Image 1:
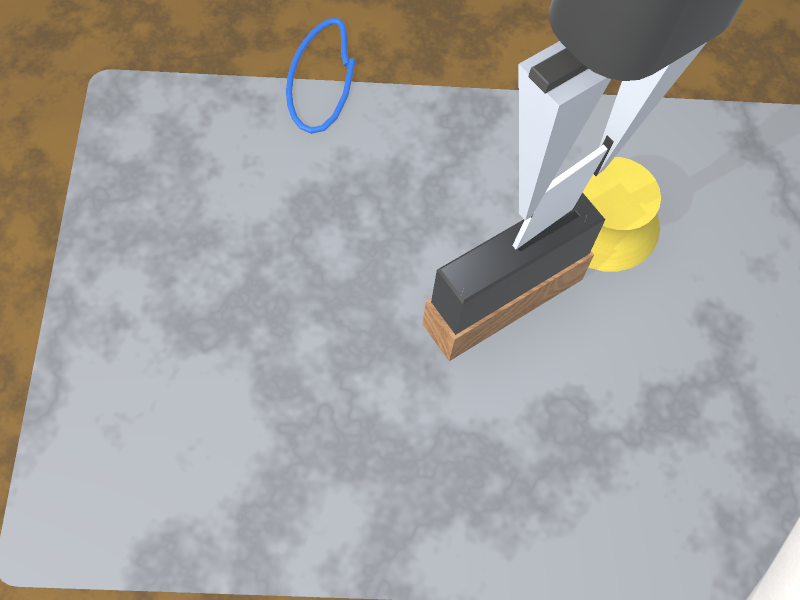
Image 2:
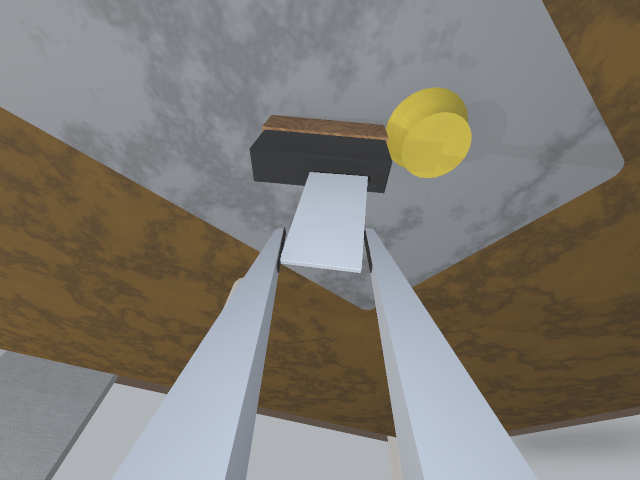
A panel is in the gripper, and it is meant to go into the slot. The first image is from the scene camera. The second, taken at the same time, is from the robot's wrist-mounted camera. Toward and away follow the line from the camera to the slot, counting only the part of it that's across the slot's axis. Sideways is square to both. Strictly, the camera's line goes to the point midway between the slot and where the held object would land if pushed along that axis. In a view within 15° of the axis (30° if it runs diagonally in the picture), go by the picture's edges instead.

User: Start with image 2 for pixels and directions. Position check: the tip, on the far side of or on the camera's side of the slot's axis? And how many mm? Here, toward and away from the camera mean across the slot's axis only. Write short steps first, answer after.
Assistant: Image 2: tip at (338, 175), slot at (342, 176)
Image 1: tip at (542, 227), slot at (548, 230)
Let g be the gap along the axis, d the offset away from image 2's camera, and s the offset to the right in image 2
s ≈ -2.8 mm
In image 2 it looks -0.5 mm out along the axis: 0.45 g + 0.89 d + 0.02 s = -0.5
In image 1 it looks 0.6 mm out along the axis: 0.52 g - 0.45 d + 0.73 s = 0.6
Solving: g = 3.2 mm, d = -2.1 mm
Answer: 2.1 mm to the camera's side
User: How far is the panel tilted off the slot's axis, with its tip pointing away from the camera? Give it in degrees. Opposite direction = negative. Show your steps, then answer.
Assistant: Tip at (338, 175)
50 mm back along its center line: (327, 228)
If it were straight, that would be at (335, 220)
The difference has a component of 9.2 px away from the camera
At about 1.5 px/mm, that's 9.2 / 1.5 = 6.1 mm
Its rear end leans asin(6.1 / 50) = 7° that way, so its tip points towards the camera
Answer: -7
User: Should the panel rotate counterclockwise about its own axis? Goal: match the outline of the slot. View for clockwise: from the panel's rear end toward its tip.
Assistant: No
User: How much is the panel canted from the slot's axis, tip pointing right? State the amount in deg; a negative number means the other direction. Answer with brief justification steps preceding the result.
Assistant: Tip at (338, 175)
50 mm back along its center line: (327, 228)
If it were straight, that would be at (335, 220)
The difference has a component of 8.0 px left
At about 1.89 px/mm, that's 8.0 / 1.89 = 4.2 mm
Its rear end leans asin(4.2 / 50) = 5° that way, so its tip points right
Answer: 5
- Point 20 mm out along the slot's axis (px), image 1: (555, 211)
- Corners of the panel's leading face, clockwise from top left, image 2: (309, 171), (367, 176), (367, 180), (310, 175)
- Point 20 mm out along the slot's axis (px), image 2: (341, 191)
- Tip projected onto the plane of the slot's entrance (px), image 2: (338, 173)
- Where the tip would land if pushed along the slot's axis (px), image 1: (541, 230)
